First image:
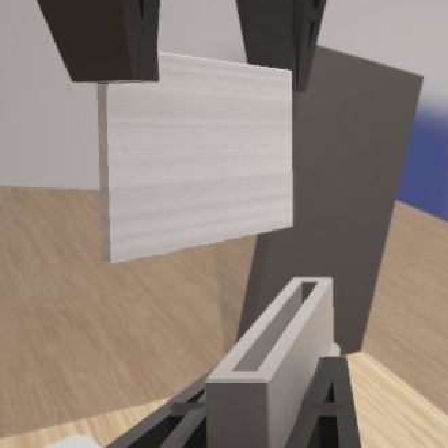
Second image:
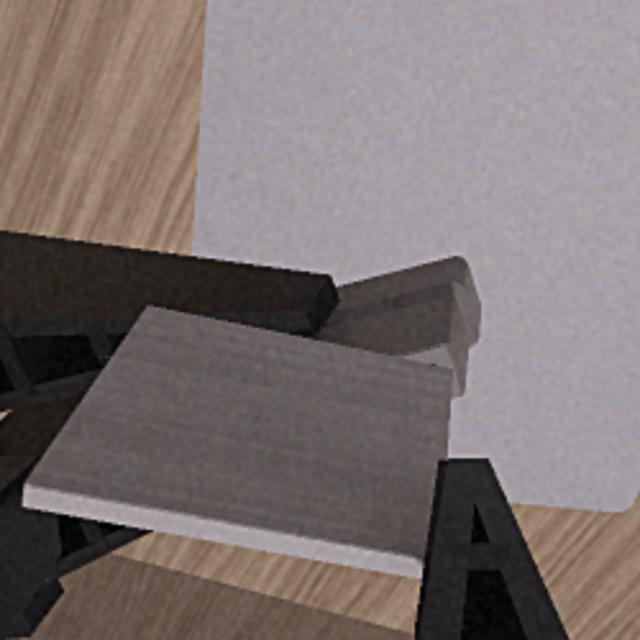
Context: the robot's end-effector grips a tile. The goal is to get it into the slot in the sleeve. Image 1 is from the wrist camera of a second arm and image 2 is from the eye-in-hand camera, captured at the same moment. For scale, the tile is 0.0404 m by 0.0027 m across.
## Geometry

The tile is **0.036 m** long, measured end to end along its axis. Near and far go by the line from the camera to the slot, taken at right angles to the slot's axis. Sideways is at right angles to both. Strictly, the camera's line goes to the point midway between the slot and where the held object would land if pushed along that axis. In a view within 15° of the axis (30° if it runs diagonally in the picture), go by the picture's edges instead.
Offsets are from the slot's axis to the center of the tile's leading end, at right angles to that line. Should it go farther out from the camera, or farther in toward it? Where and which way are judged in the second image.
Farther out from the camera, 17 mm.
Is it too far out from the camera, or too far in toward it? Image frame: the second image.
Too far in toward the camera, 17 mm.
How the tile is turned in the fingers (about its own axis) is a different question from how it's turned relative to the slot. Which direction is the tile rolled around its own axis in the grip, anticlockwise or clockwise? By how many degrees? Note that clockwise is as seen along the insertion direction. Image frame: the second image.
clockwise, 14 degrees
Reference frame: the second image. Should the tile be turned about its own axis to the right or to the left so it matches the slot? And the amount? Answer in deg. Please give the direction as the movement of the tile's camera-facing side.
left, 30 degrees
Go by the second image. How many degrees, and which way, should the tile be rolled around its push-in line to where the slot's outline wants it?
30° counterclockwise.
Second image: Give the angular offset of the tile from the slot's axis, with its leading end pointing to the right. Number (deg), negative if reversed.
-2
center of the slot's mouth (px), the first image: (283, 316)
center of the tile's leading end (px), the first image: (212, 241)
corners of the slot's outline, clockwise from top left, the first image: (301, 280), (318, 280), (255, 370), (230, 370)
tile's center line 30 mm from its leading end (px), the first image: (210, 89)
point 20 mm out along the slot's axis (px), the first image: (280, 209)
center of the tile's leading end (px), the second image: (301, 345)
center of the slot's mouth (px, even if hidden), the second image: (305, 408)
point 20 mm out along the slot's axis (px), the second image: (272, 497)
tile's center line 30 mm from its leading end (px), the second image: (248, 496)
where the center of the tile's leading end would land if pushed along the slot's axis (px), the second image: (319, 302)
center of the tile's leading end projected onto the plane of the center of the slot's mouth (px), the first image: (215, 301)
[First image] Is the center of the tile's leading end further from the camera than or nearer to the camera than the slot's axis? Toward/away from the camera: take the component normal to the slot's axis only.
further
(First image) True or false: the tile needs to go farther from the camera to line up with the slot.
False
